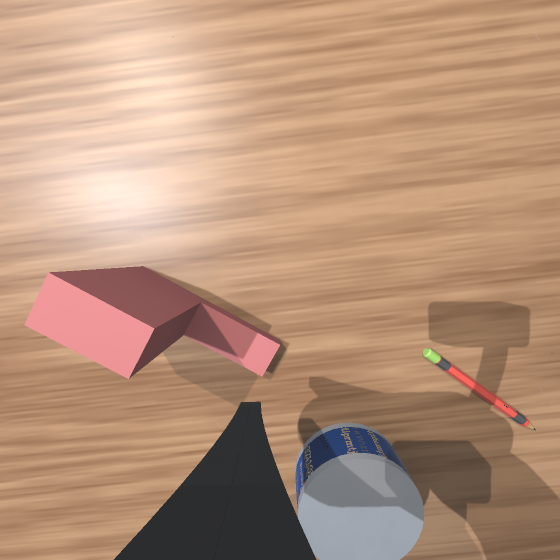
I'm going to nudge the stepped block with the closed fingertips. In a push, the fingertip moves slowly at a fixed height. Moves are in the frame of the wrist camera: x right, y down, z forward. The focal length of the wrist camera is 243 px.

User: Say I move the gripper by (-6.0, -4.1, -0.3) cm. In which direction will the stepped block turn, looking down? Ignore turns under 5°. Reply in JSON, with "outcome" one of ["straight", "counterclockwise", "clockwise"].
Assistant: {"outcome": "straight"}
